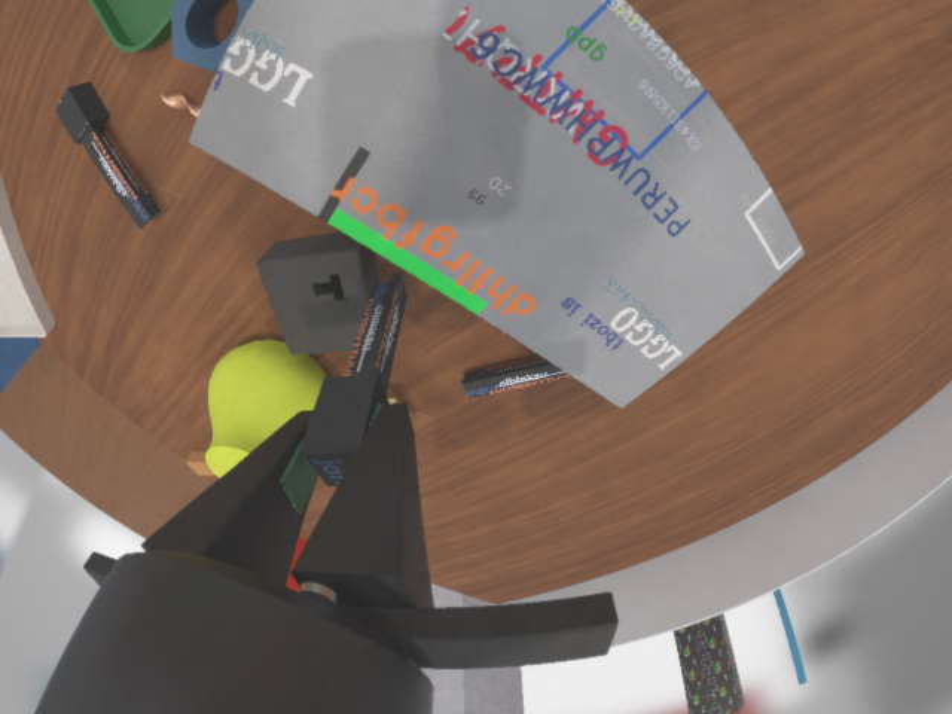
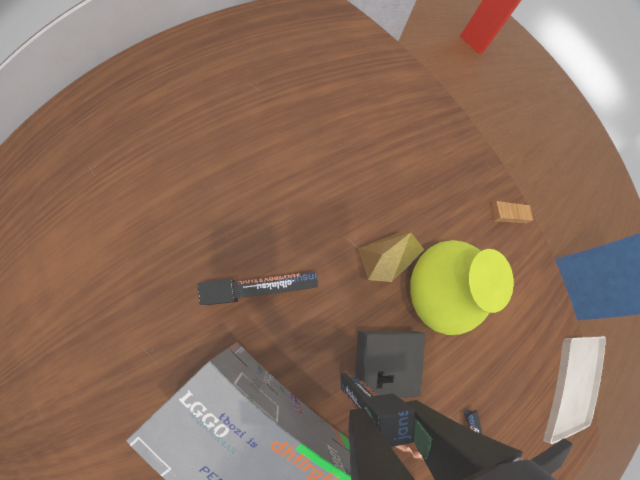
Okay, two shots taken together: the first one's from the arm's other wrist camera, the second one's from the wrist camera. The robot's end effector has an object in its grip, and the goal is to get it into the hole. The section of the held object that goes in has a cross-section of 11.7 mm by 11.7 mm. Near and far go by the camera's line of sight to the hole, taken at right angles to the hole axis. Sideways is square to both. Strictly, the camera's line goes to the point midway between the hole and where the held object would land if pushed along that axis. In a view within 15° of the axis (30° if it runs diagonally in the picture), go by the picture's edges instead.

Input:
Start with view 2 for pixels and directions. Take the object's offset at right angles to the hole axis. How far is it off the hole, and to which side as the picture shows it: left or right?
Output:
27.9 mm to the left
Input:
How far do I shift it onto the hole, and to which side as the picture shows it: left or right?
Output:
27.9 mm to the right
